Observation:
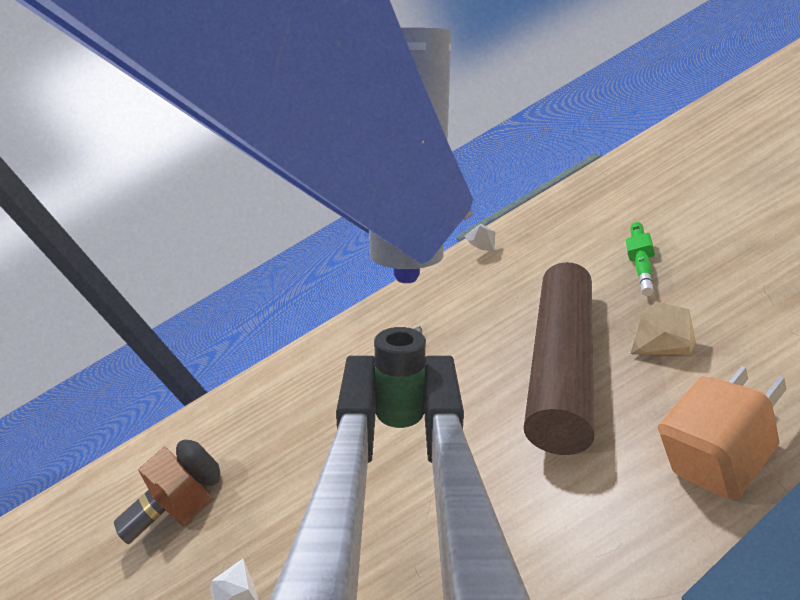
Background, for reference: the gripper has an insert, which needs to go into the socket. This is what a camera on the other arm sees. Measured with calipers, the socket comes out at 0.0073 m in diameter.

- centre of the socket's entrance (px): (400, 338)
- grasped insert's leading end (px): (406, 279)
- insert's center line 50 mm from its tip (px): (406, 47)
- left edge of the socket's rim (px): (386, 338)
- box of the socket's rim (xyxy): [386, 331, 413, 345]
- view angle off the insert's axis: 66°
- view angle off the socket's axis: 60°
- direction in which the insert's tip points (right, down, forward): [0.01, 0.90, 0.44]
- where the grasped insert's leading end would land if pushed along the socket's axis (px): (406, 339)
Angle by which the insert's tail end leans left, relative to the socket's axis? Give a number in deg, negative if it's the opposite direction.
0
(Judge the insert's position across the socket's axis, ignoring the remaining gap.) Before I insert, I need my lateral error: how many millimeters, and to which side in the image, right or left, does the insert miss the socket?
2 mm, right
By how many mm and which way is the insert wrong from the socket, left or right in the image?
2 mm right
